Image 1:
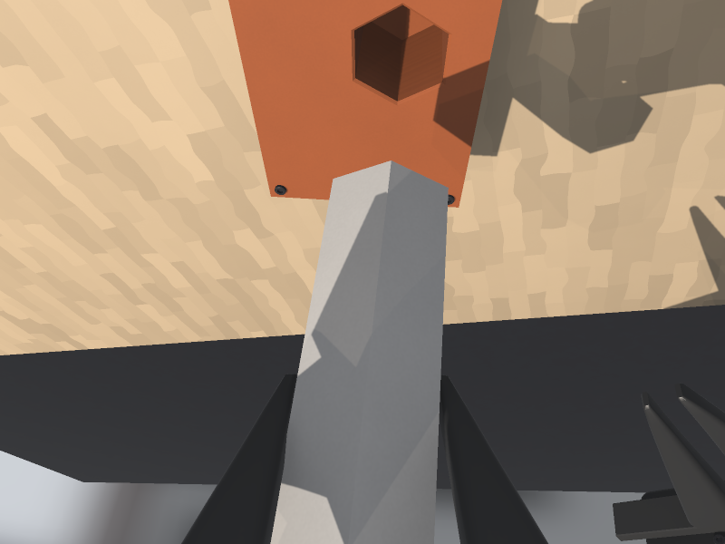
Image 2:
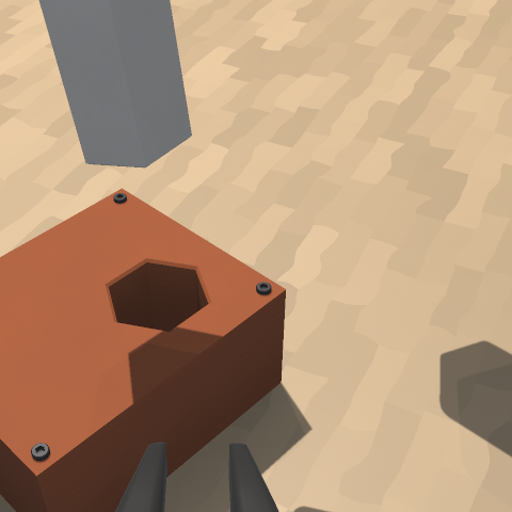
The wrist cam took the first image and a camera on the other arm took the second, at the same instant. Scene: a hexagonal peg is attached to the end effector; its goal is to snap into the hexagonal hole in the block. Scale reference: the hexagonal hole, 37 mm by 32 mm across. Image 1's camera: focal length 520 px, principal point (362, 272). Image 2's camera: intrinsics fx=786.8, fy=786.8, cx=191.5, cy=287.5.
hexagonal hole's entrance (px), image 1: (399, 58)
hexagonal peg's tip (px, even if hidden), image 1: (389, 200)
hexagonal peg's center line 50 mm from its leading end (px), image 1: (371, 367)
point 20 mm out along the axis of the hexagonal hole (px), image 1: (397, 93)
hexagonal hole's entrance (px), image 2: (157, 293)
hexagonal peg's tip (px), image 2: (133, 135)
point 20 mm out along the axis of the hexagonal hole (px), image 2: (153, 249)
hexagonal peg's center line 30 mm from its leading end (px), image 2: (112, 42)
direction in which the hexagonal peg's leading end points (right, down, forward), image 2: [0.14, 0.69, 0.71]
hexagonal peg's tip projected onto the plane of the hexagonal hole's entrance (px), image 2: (151, 297)
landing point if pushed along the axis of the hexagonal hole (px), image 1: (399, 66)

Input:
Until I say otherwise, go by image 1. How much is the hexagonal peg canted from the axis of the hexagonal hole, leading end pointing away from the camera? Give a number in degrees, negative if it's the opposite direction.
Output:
-6

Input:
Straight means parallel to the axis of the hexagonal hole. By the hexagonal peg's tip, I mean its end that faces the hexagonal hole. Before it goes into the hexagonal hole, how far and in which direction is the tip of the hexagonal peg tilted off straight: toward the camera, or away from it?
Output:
6° toward the camera

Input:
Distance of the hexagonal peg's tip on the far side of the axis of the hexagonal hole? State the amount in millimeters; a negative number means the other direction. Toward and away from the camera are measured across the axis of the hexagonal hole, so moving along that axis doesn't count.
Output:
3

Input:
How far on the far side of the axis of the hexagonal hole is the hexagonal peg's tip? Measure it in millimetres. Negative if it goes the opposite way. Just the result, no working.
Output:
3

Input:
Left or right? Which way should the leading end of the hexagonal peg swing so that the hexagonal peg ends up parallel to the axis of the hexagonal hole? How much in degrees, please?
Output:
left, 1°

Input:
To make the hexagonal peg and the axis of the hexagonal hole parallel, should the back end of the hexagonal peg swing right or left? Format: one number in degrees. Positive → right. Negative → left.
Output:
1

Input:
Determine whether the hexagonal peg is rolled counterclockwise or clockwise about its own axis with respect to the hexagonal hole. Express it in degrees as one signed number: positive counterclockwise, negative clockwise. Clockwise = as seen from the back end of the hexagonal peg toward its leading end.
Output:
0

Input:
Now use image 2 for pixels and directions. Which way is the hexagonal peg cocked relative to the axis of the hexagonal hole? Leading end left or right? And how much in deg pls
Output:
right, 6°

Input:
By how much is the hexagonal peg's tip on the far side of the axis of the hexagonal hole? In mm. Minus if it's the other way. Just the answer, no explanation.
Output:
-2
